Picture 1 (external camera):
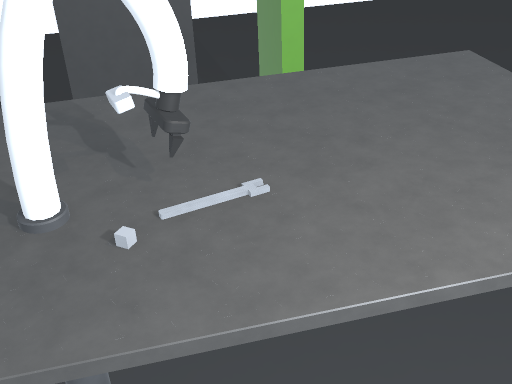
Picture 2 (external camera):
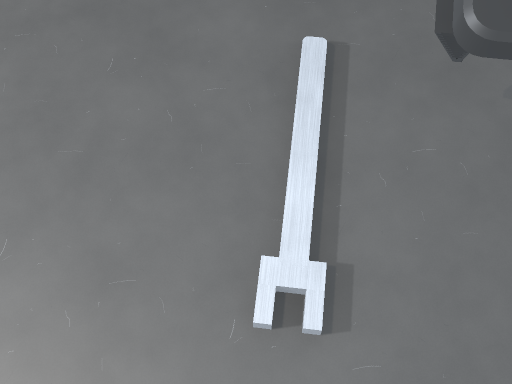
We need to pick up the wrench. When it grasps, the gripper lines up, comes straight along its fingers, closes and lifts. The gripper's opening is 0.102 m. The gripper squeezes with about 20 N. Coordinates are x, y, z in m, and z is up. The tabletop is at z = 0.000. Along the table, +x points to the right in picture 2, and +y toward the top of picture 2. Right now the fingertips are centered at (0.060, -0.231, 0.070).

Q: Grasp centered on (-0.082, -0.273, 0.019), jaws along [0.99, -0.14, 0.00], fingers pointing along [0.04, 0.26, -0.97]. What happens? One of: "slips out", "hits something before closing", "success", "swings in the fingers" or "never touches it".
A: never touches it
